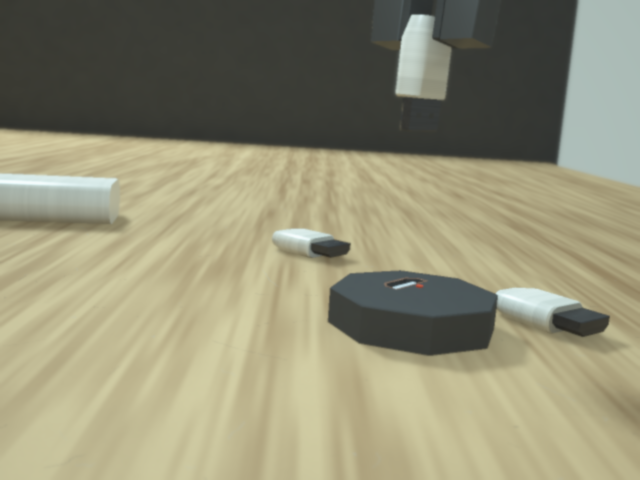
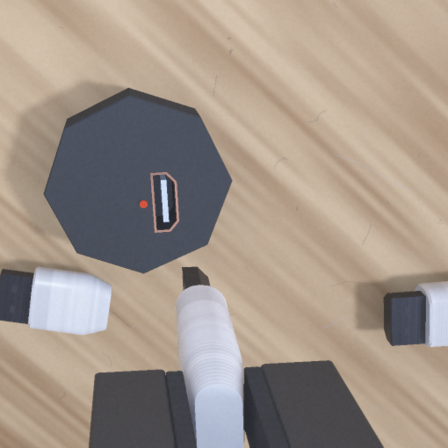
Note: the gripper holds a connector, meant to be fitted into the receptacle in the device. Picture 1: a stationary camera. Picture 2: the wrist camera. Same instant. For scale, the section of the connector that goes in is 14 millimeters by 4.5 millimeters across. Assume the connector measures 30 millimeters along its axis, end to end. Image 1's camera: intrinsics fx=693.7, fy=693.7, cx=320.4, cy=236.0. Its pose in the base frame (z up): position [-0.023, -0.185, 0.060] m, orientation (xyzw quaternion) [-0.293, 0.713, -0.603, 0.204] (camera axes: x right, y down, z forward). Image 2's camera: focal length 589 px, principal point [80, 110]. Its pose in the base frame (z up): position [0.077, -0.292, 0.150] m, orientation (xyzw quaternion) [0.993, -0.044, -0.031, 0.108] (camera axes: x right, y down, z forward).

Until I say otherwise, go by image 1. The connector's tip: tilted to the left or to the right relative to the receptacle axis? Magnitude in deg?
2 degrees left
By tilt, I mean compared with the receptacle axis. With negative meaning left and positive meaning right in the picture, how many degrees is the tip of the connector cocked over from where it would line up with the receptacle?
-2°
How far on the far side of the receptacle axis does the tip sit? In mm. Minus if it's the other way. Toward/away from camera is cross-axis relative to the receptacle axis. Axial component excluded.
2.6
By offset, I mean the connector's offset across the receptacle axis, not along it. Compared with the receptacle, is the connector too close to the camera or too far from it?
Too far
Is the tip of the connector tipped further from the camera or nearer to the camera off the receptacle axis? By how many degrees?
1 degree further
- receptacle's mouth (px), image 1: [403, 282]
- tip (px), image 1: [416, 130]
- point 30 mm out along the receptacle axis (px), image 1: [413, 178]
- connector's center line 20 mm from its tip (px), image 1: [425, 56]
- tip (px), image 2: [196, 301]
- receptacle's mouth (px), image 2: [165, 202]
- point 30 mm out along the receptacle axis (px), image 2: [178, 257]
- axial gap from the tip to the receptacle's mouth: 43.3 mm
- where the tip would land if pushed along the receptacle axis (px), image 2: [172, 209]
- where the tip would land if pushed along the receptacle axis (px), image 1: [403, 280]
